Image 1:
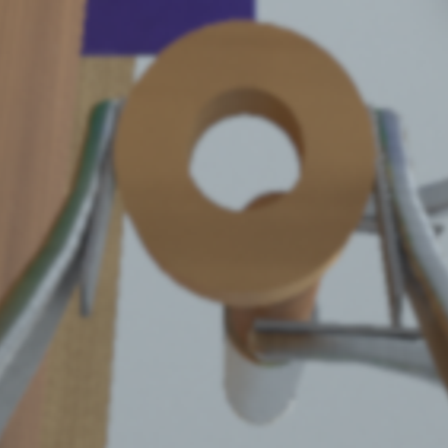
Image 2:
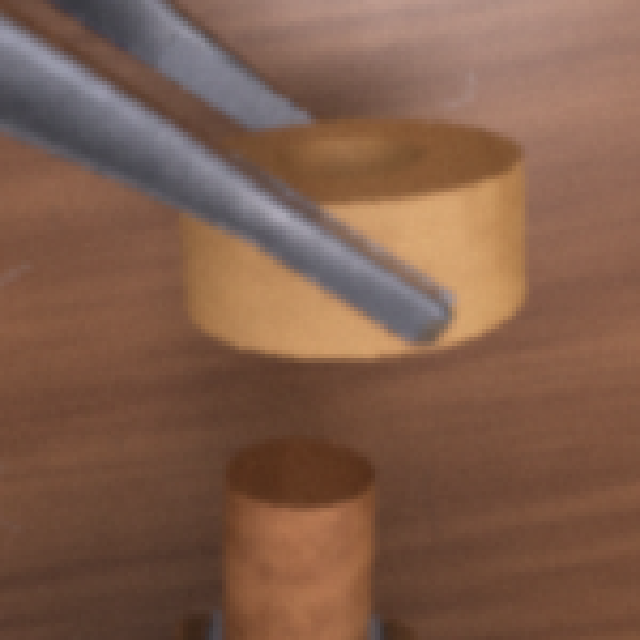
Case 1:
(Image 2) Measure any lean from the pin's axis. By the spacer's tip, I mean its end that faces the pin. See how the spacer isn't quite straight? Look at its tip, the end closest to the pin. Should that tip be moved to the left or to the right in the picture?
Left
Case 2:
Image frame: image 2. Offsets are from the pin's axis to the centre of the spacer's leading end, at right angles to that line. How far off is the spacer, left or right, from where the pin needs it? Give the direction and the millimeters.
5 mm right
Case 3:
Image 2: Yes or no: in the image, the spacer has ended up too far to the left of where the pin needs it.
No
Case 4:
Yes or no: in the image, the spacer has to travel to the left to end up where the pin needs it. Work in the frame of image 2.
Yes
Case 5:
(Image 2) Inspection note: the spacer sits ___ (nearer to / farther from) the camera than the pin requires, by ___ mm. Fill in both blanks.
Farther from, 6 mm
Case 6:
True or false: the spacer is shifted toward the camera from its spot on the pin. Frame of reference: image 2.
False
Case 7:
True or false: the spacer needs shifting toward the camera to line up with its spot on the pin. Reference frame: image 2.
True
